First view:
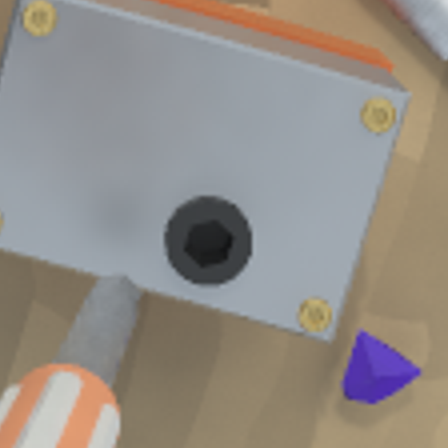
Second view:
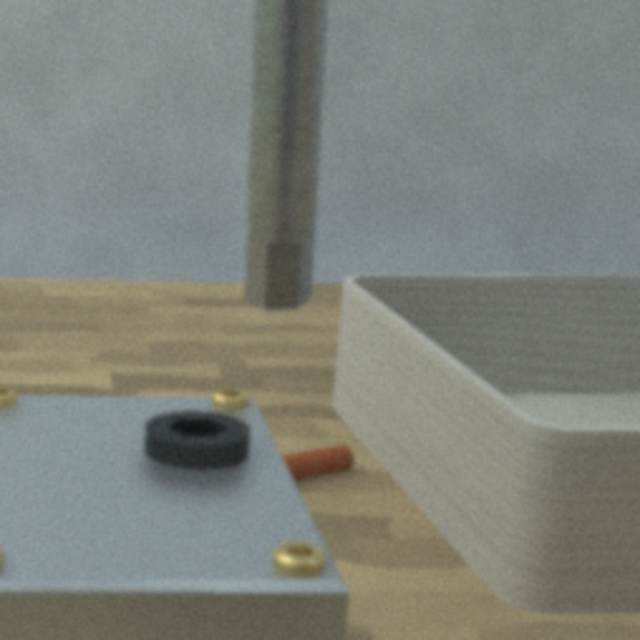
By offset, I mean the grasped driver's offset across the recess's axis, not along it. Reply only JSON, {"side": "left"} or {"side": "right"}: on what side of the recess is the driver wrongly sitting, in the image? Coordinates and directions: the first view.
{"side": "left"}
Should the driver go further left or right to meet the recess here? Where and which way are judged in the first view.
right
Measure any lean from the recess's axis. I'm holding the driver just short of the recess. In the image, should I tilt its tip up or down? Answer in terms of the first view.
Up
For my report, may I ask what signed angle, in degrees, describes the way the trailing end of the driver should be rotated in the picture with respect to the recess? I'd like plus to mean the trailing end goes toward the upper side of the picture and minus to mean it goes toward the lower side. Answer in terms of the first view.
-4°
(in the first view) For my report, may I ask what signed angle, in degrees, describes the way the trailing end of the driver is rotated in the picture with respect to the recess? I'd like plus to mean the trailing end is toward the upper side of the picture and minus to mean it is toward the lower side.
+4°
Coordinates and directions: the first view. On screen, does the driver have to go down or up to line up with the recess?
Up
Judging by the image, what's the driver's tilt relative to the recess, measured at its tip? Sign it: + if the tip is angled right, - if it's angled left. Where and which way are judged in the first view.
5°
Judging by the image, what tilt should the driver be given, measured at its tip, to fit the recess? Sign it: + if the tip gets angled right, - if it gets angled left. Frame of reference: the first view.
-5°
